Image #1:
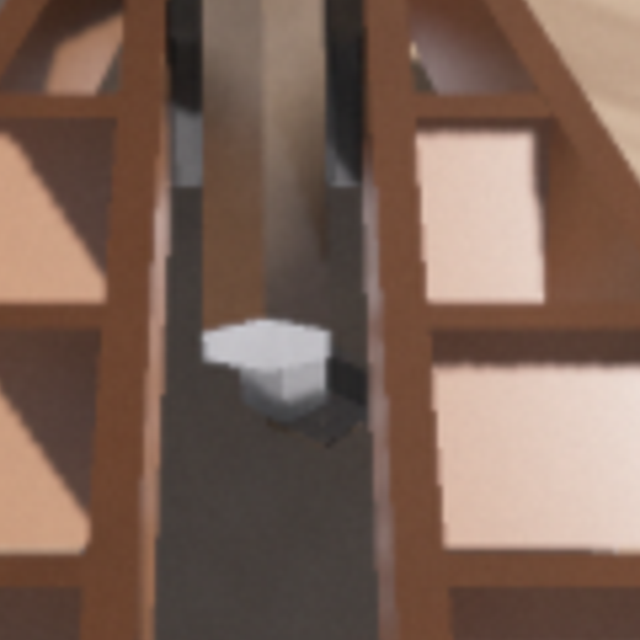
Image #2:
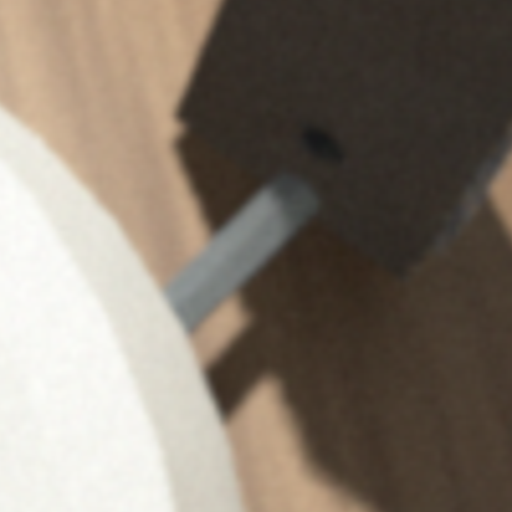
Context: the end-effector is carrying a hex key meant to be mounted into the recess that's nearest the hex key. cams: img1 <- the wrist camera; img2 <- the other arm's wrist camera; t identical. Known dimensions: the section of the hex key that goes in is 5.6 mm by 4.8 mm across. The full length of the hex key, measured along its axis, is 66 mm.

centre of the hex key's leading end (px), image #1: x=284, y=381
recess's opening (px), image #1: x=320, y=393
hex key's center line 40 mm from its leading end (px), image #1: x=272, y=84
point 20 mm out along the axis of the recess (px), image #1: x=279, y=230
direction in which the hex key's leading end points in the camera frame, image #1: [0.02, 0.45, 0.90]
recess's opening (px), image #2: x=321, y=146
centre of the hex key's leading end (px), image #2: x=299, y=192
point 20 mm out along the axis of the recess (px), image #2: x=206, y=291
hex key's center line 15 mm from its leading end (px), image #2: x=203, y=285
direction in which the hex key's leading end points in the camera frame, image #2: [0.70, -0.61, 0.37]
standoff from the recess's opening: 7 mm
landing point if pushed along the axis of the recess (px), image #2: x=337, y=144
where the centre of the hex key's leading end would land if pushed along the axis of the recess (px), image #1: x=298, y=432

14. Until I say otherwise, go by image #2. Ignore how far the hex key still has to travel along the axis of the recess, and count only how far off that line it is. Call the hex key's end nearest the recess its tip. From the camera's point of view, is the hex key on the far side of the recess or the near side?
The near side

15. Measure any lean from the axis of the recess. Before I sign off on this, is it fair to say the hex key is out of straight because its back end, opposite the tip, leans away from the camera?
No

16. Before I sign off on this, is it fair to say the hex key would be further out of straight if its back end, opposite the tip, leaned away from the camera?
No

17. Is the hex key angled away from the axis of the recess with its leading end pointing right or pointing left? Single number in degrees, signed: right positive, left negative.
7

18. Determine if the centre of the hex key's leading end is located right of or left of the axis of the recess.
right

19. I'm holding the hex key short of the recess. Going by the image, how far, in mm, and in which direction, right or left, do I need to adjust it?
1 mm, left
